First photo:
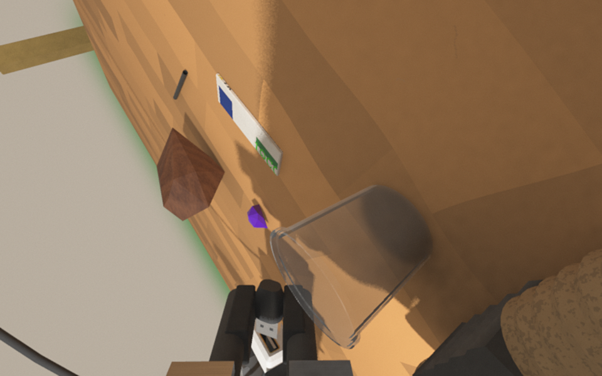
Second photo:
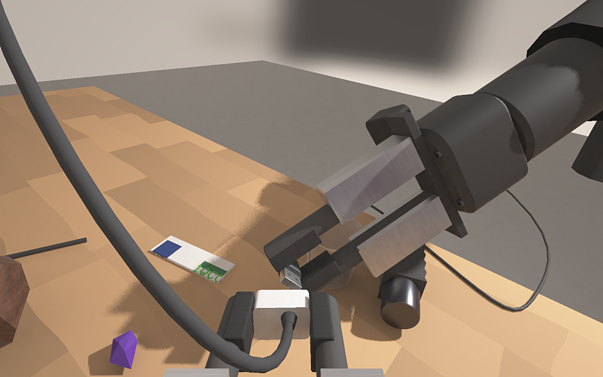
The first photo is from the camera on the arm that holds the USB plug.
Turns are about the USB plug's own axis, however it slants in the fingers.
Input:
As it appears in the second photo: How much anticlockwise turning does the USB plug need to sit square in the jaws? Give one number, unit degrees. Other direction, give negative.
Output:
-21
